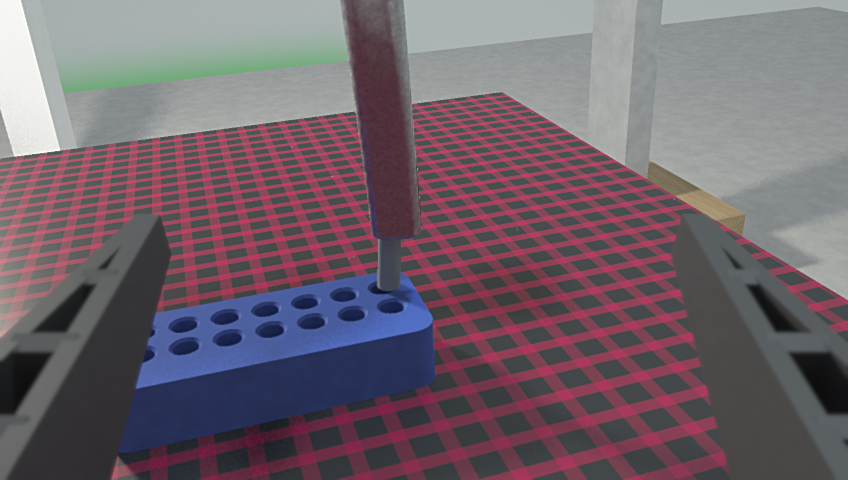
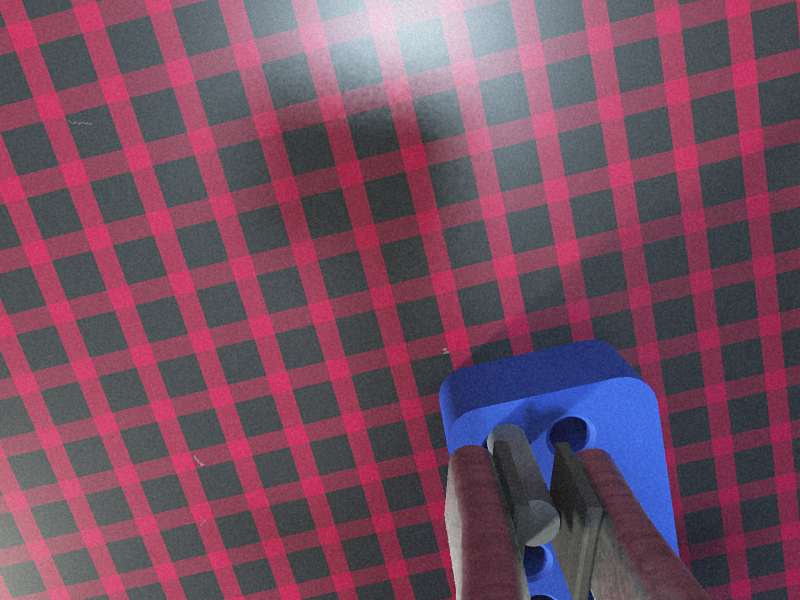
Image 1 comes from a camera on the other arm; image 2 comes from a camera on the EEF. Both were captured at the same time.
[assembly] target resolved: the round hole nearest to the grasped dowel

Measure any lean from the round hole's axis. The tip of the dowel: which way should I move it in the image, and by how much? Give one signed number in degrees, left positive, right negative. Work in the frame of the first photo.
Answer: -5°

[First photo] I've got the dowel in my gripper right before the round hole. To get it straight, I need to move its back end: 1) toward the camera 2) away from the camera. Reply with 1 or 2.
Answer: 1

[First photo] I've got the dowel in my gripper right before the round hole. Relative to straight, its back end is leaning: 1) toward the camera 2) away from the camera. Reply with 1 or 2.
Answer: 2

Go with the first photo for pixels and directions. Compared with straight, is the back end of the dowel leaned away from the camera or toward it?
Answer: Away from the camera

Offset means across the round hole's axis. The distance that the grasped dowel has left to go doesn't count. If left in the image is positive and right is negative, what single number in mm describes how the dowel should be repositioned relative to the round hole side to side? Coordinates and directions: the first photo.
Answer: +2.3 mm

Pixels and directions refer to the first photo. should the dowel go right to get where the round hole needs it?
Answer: no

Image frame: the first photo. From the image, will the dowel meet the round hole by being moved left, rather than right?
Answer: Yes
